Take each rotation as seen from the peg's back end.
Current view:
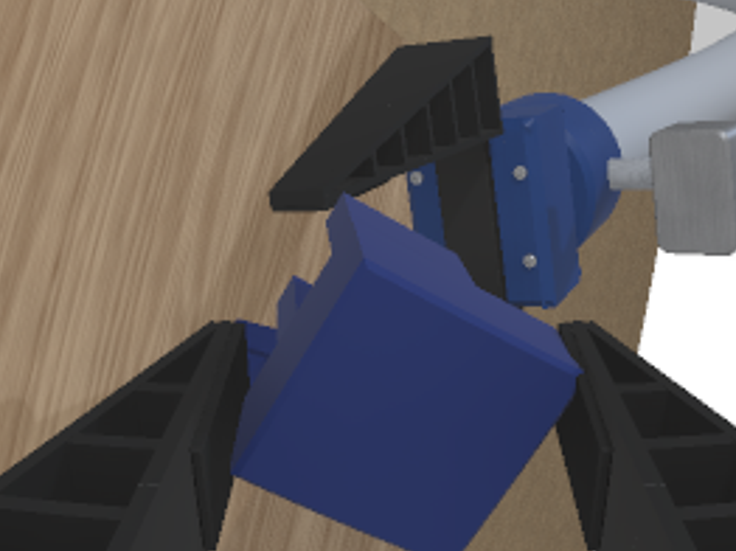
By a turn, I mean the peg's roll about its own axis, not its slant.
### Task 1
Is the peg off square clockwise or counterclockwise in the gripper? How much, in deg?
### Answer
clockwise, 31 deg
